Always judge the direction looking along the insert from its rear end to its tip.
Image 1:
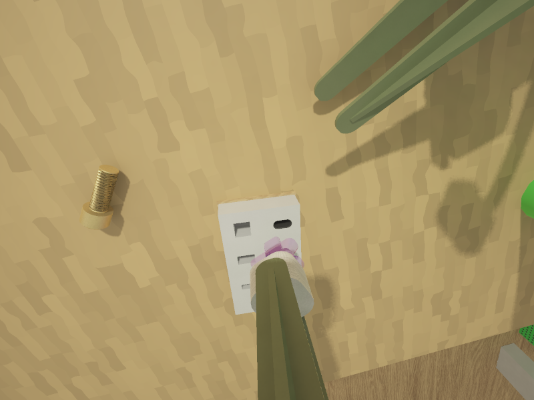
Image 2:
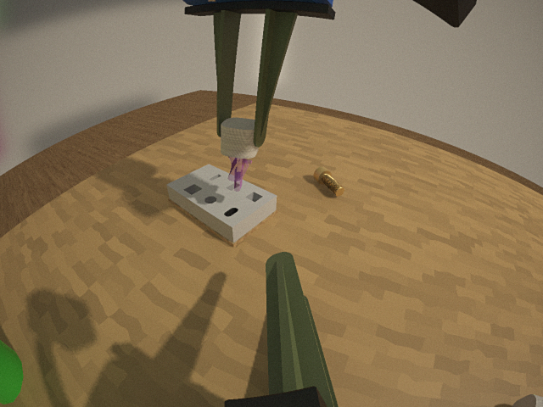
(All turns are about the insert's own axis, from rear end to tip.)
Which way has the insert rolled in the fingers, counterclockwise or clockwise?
counterclockwise
